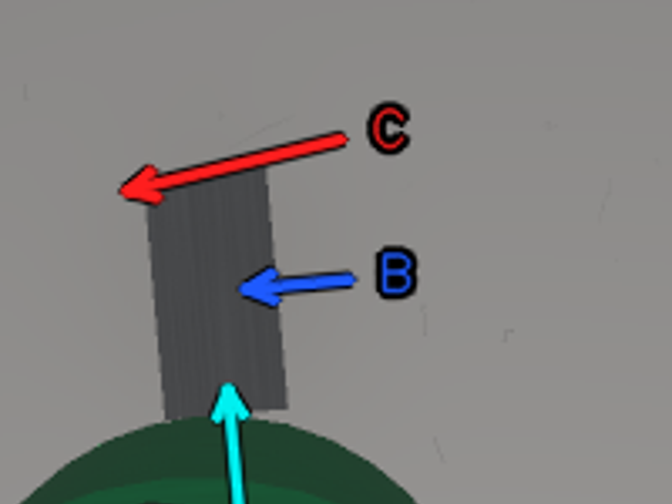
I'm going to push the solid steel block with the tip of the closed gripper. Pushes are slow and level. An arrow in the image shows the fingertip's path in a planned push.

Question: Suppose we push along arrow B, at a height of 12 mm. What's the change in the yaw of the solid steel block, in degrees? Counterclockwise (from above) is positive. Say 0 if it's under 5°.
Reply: 0
